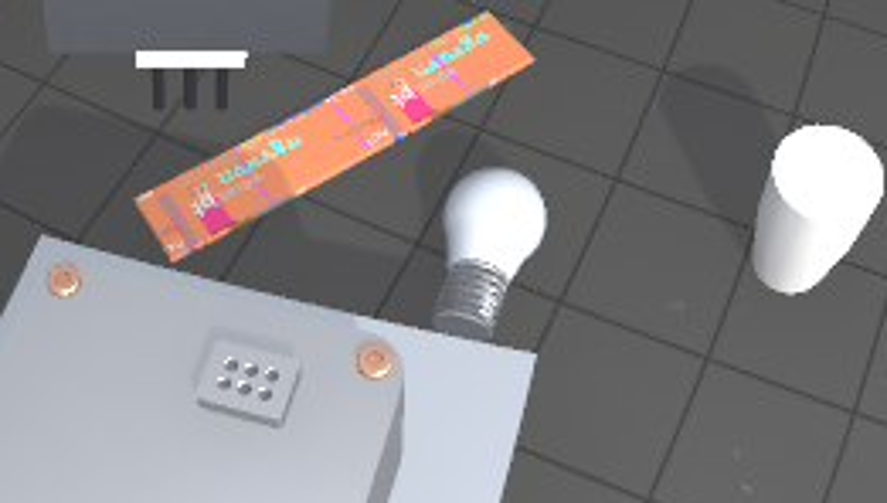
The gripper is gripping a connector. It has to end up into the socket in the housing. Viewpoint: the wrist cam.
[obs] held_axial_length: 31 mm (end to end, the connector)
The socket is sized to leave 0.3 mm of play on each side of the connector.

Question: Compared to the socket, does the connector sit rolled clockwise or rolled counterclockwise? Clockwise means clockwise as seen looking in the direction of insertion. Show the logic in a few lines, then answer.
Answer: Across its leading end, its midline runs from (154, 93) to (225, 93)
Matched to the socket, that would run from (157, 84) to (223, 103)
So it's rolled about 21° counterclockwise
Answer: counterclockwise

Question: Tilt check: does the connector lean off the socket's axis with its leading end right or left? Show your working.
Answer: Leading end at (190, 93)
10 mm back along its center line: (190, 33)
If it were straight, that would be at (177, 37)
The difference has a component of 13.5 px right
At about 9.37 px/mm, that's 13.5 / 9.37 = 1.4 mm
Its top leans asin(1.4 / 10) = 8° that way, so its leading end points left
Answer: left
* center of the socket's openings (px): (248, 379)
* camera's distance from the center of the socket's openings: 20.8 cm
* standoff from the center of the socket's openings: 76.9 mm
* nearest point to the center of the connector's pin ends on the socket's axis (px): (180, 99)
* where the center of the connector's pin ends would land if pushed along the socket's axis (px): (254, 375)
